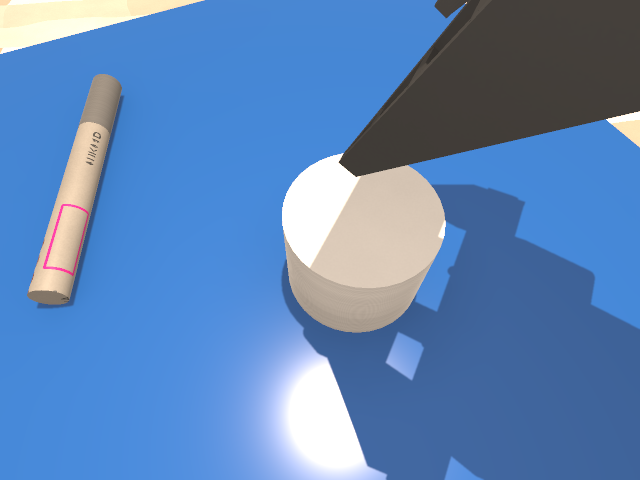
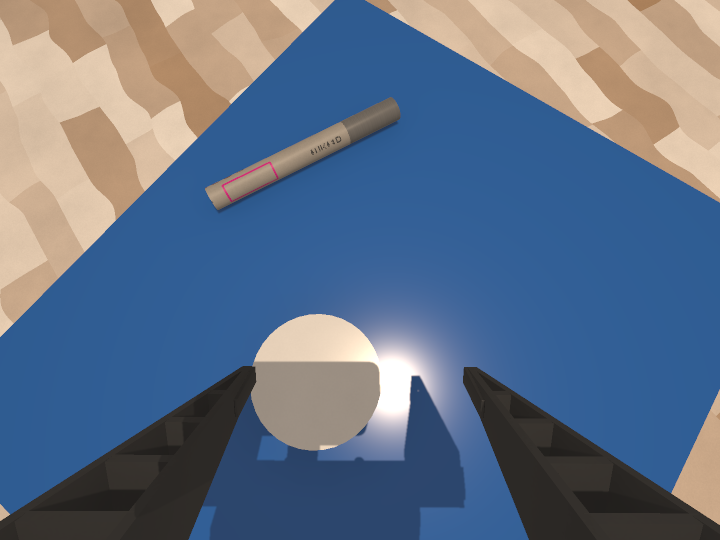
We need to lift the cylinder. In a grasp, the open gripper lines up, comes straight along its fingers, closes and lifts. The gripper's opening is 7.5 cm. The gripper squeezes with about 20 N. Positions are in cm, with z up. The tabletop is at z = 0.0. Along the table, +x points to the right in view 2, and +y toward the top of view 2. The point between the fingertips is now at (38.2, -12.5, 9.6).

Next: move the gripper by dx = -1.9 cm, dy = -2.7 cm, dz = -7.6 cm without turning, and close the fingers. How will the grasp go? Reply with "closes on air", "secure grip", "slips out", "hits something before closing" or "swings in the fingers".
slips out

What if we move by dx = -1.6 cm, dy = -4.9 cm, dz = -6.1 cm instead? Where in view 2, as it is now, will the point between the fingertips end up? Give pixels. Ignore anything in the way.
(325, 485)

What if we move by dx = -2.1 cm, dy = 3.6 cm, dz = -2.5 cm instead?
(312, 292)
